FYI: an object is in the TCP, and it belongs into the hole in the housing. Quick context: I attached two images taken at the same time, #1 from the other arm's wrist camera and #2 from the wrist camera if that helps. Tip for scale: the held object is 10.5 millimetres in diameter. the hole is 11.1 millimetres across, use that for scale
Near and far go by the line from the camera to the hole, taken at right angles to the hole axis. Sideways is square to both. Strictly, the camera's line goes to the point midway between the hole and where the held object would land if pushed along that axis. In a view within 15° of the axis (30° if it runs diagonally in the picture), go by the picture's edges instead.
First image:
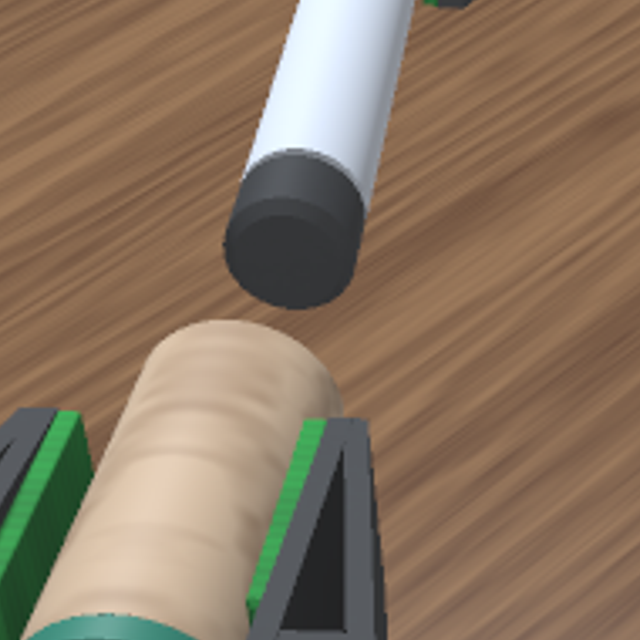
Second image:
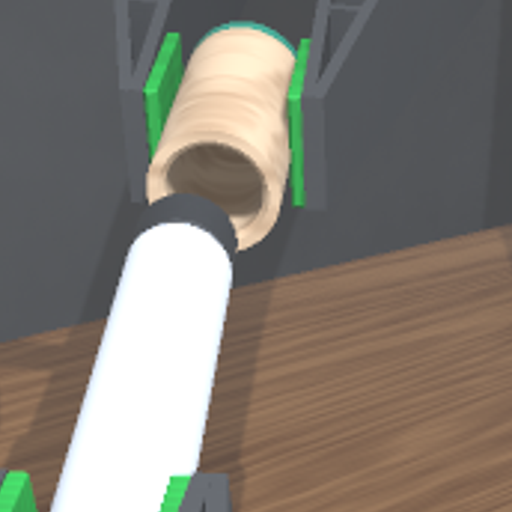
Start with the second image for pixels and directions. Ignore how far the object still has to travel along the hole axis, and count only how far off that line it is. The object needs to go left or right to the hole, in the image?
Right
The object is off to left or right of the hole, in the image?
Left
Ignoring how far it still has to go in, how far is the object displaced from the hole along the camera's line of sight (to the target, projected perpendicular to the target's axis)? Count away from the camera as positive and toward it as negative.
-2.3 mm
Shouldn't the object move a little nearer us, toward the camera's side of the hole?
No
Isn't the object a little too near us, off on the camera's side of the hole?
Yes
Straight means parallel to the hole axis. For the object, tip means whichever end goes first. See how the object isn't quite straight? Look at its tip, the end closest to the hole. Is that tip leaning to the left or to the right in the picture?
Left
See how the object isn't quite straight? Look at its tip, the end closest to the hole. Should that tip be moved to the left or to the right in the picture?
Right
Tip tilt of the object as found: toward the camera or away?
As found, the tip is tilted 3° away from the camera.
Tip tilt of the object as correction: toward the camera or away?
As correction, the tip should be tilted 3° toward the camera.
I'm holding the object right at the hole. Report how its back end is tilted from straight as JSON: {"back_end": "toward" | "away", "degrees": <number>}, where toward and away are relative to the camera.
{"back_end": "toward", "degrees": 3}
